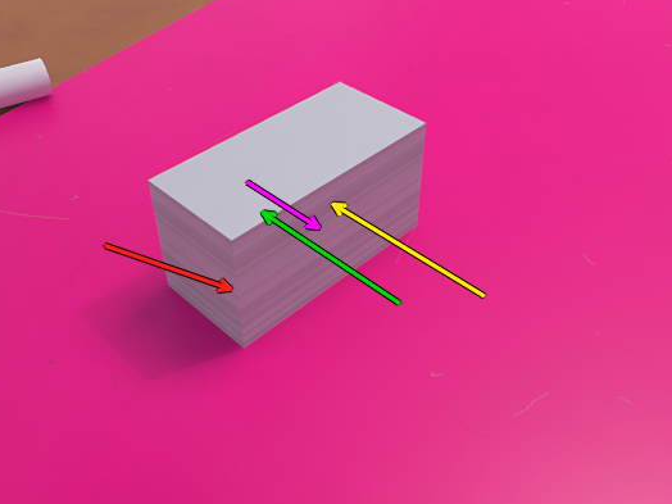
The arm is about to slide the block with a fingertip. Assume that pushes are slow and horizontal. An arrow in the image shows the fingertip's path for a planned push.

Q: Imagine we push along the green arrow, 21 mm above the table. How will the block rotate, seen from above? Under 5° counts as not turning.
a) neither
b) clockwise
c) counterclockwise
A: b
